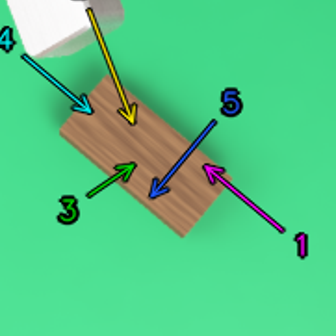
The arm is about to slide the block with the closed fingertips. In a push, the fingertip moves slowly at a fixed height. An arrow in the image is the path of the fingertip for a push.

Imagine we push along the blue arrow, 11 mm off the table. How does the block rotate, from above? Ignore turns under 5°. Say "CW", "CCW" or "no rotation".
CW
